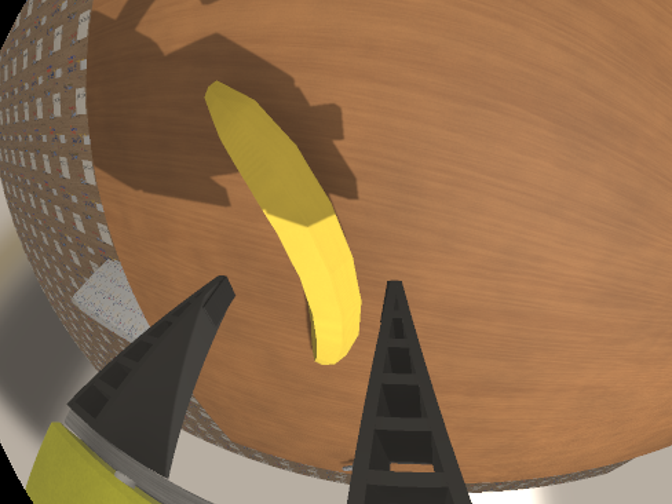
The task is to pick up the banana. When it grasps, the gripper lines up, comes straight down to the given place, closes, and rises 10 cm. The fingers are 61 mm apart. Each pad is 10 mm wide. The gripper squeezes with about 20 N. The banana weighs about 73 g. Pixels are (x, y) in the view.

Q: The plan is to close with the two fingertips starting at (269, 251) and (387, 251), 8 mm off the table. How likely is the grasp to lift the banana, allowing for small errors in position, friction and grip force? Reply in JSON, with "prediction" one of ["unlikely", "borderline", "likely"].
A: {"prediction": "likely"}
